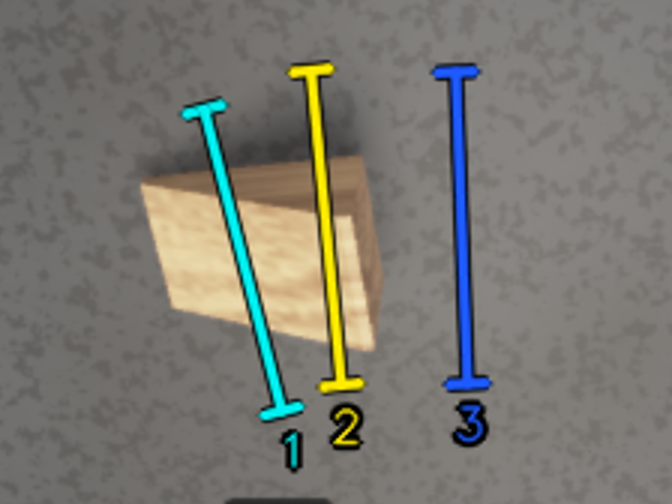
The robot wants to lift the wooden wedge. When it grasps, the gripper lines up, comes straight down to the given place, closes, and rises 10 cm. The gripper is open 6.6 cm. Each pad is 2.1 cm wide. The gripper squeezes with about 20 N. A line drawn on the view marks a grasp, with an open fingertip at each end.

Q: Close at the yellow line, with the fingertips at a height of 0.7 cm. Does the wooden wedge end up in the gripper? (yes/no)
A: yes
